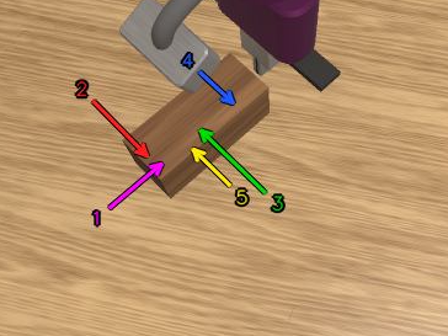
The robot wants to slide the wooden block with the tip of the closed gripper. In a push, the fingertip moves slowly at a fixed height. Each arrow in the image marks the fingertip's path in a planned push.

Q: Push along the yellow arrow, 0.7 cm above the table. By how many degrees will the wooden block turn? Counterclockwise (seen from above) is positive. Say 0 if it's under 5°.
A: -8
